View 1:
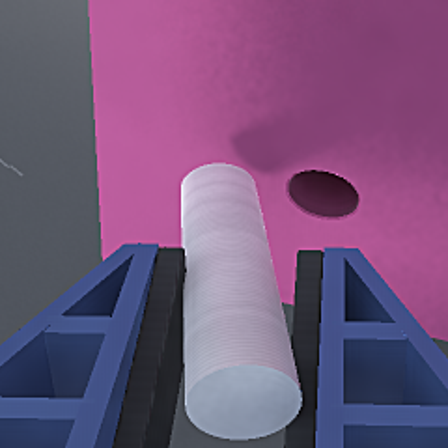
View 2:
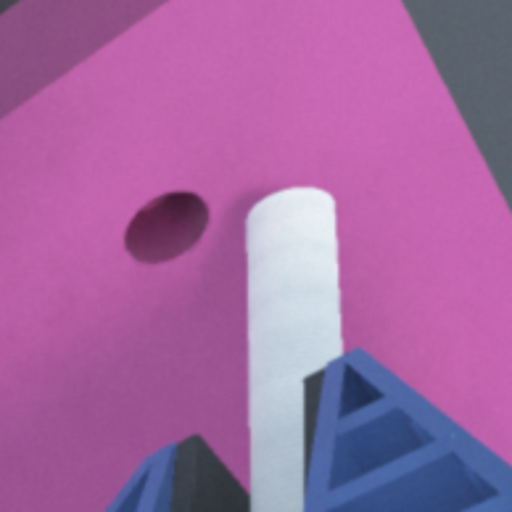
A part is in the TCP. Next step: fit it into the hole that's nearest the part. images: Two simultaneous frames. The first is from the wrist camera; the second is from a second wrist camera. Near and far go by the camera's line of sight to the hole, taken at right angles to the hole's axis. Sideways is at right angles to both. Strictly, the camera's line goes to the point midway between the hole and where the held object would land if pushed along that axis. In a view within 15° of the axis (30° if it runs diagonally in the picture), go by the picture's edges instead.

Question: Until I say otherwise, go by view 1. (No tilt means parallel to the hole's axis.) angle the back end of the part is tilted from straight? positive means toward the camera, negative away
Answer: +23°
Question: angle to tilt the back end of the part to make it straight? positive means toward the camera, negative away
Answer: -23°
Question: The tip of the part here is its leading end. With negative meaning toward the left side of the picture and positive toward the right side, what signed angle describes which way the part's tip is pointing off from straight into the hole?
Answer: -14°
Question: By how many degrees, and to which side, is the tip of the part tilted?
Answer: 14° to the left
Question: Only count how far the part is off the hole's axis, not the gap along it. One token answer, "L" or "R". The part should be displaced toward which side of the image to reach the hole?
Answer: R
